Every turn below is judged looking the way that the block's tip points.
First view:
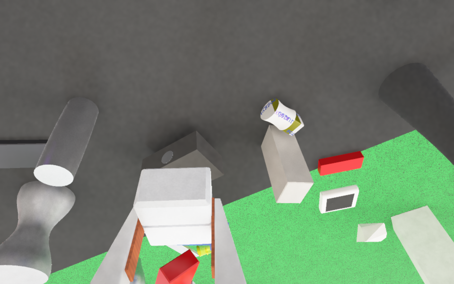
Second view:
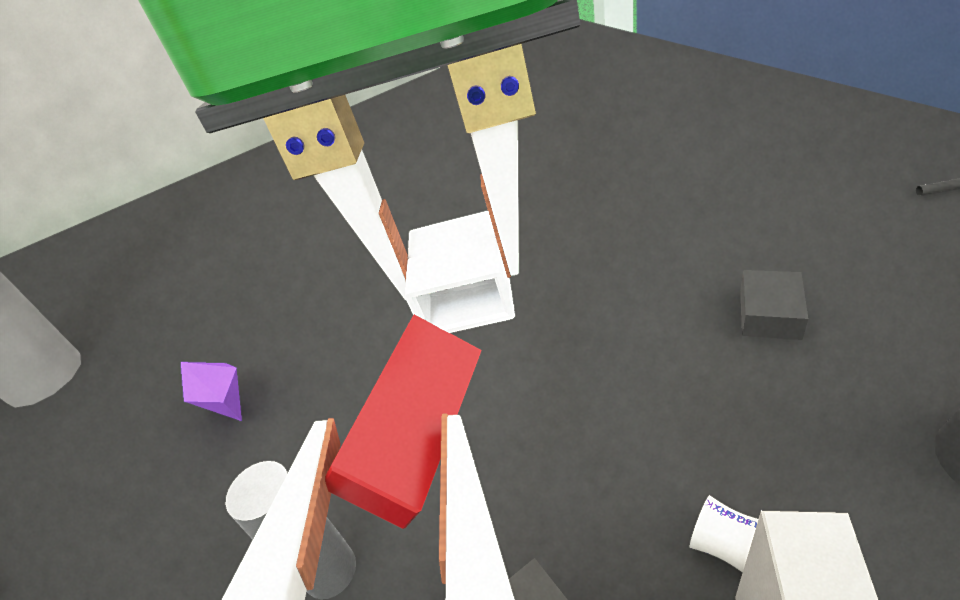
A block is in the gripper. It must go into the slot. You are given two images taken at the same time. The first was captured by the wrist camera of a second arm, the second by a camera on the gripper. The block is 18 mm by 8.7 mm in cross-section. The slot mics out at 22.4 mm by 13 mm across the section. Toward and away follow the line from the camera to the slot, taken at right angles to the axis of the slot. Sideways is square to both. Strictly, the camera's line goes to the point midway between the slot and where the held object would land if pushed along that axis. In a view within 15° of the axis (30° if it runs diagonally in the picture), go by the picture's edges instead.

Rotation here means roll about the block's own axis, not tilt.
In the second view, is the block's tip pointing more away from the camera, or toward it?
Away

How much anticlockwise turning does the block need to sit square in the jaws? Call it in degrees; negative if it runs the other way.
+27
